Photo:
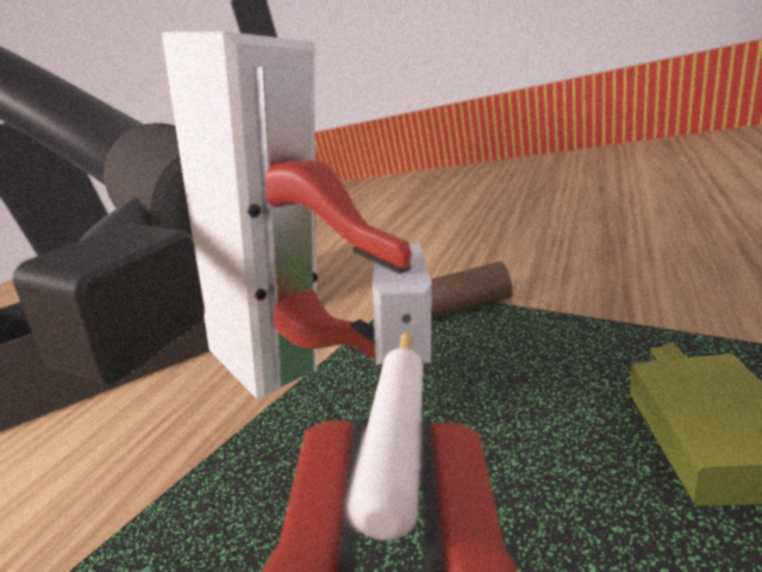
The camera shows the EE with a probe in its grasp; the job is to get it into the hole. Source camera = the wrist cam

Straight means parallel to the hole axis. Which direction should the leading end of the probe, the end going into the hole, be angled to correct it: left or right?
left

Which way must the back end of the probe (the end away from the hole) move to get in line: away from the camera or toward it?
Away from the camera

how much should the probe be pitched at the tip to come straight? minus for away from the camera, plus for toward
+8°
